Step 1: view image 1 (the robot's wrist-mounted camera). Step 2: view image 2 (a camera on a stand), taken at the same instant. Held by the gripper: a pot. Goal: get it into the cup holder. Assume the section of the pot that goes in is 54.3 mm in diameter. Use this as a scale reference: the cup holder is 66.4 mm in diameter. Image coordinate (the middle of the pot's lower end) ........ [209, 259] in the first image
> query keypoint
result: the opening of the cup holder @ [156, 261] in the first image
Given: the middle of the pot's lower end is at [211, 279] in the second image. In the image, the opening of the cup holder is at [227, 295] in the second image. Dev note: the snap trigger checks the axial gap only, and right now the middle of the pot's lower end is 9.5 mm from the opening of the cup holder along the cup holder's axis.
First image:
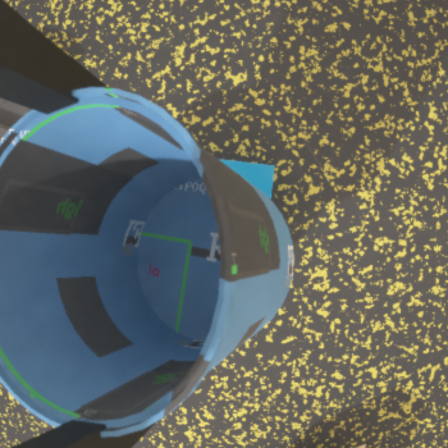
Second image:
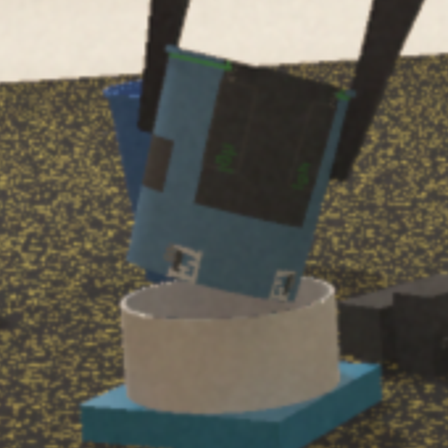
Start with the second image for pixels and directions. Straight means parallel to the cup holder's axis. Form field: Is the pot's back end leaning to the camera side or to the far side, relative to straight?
The back end leans 6° to the far side.

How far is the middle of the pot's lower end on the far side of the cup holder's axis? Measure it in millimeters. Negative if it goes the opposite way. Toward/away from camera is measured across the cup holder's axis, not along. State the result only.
-20.0

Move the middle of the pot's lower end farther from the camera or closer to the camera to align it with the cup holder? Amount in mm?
farther, 20.0 mm

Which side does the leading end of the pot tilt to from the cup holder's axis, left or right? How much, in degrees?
left, 17 degrees

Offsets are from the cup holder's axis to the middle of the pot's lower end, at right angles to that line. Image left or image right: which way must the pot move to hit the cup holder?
Image right

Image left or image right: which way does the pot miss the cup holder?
Image left
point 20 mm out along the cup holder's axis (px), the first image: [137, 278]
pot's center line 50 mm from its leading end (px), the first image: [118, 261]
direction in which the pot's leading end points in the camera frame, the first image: [0.35, 0.00, 0.94]
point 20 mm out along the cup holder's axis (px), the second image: [223, 234]
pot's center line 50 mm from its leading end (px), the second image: [249, 124]
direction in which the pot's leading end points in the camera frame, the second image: [-0.24, 0.97, -0.02]
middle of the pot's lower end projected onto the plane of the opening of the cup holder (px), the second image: [212, 309]
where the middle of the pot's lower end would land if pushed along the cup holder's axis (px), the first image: [213, 252]
